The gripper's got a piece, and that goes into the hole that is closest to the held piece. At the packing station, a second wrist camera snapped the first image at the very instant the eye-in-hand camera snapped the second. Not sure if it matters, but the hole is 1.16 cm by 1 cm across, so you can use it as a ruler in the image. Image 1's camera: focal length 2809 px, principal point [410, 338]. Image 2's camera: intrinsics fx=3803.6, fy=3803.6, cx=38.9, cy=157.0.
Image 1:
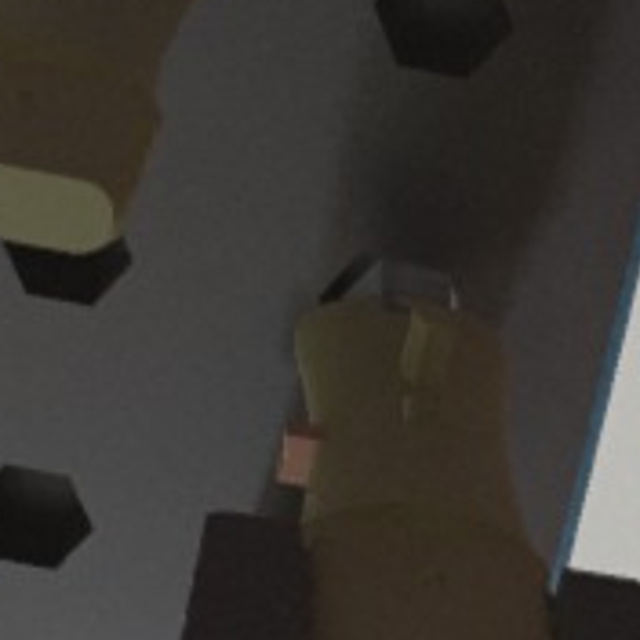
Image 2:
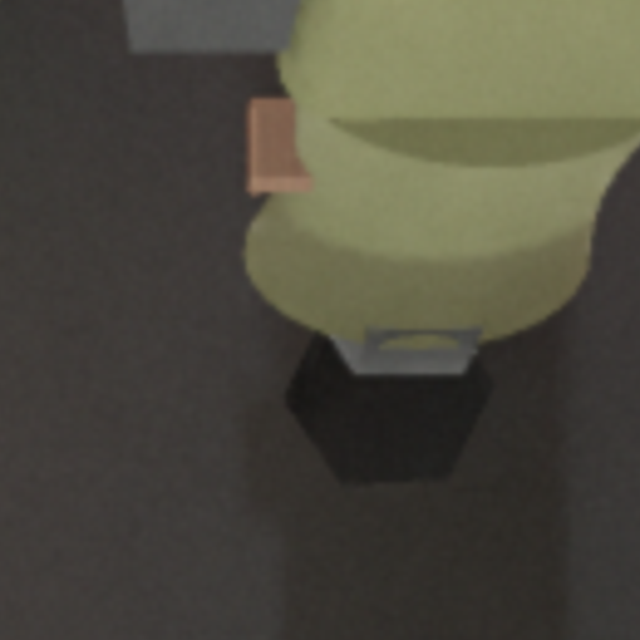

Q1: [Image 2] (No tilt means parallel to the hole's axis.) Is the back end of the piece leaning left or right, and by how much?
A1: Right, 6.2°
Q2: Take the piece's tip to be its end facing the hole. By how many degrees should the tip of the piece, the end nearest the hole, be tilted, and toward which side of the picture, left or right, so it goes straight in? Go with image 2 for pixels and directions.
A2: 6.2° to the right
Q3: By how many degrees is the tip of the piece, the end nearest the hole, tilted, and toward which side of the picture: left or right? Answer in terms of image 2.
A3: 6.2° to the left
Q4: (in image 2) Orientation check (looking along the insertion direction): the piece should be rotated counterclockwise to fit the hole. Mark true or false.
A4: True
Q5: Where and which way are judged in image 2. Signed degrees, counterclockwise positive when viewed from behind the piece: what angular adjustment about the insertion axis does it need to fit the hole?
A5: +2.2
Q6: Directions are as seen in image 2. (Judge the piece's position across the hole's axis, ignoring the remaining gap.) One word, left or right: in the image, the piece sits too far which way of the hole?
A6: right
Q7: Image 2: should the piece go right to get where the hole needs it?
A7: no
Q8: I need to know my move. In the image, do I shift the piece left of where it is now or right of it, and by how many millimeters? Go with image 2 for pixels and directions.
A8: Left of it, 1 mm
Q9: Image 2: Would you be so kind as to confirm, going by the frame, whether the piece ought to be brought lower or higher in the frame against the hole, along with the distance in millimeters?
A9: Lower, 4 mm
